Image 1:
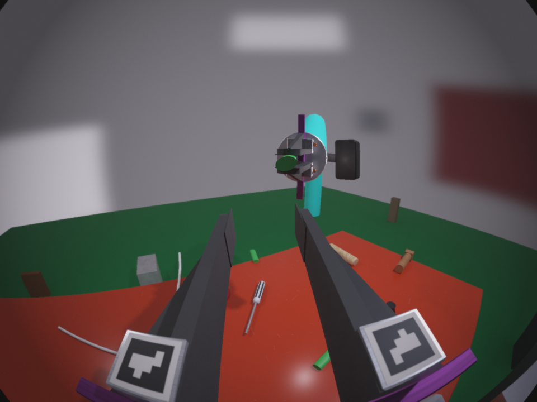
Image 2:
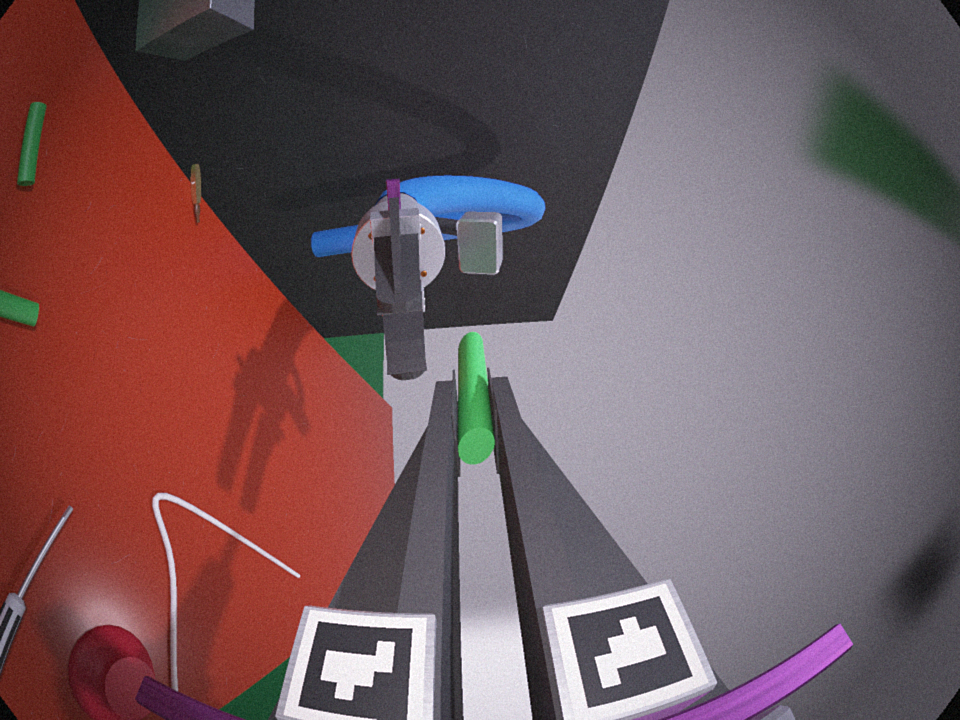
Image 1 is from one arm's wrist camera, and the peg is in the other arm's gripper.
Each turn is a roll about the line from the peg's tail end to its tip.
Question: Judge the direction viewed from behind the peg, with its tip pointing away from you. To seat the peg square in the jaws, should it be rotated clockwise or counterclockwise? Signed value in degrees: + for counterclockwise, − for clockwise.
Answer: +15.4

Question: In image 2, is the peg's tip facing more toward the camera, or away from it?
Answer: away

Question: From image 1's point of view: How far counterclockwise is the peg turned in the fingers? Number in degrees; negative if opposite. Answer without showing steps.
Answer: +15.4

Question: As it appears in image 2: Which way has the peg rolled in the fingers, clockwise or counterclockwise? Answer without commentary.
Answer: clockwise

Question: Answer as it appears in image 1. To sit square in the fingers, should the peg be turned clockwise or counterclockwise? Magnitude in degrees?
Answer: 15.4 degrees clockwise
